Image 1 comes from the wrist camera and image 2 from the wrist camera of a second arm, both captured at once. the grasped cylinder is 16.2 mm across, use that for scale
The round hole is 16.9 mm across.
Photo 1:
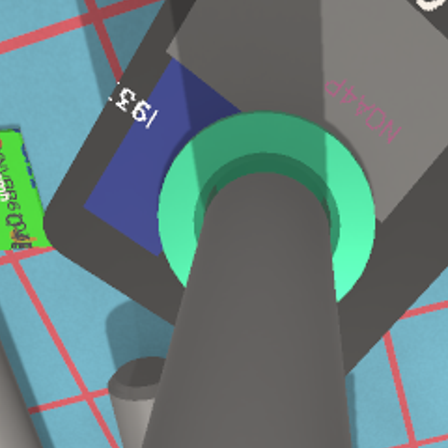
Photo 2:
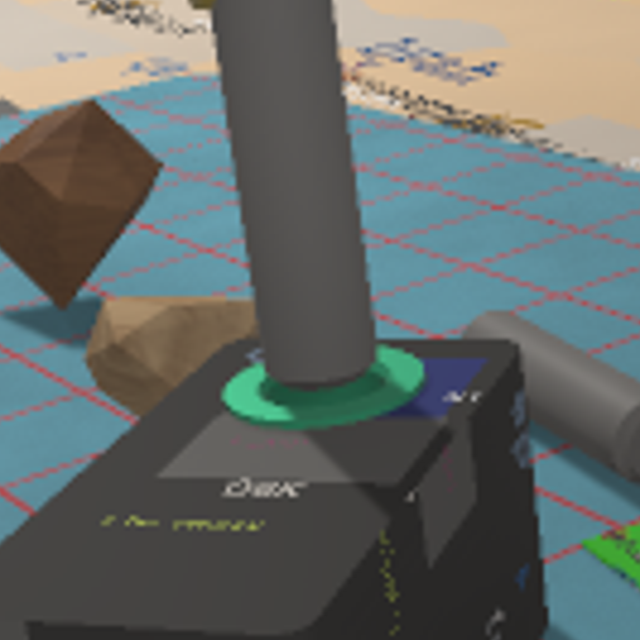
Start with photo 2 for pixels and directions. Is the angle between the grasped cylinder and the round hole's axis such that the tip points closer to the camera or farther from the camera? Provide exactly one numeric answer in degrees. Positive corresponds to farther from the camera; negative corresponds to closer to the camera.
0

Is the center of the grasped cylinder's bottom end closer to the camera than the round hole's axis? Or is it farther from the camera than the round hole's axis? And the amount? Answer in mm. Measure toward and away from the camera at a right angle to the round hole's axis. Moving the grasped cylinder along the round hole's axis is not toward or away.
0.0 mm
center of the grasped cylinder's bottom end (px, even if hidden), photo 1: (266, 231)
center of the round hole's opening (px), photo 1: (267, 228)
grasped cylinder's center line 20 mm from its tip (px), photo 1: (261, 298)
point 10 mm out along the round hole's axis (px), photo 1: (264, 258)
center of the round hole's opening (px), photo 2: (324, 381)
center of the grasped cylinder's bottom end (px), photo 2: (323, 374)
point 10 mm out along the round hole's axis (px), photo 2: (314, 315)
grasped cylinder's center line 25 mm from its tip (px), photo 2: (299, 205)
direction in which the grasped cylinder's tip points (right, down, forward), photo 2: [0.10, 0.94, 0.34]
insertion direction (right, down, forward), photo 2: [0.10, 0.94, 0.34]
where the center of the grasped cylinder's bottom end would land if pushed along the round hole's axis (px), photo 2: (324, 381)
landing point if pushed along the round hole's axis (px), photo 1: (267, 228)
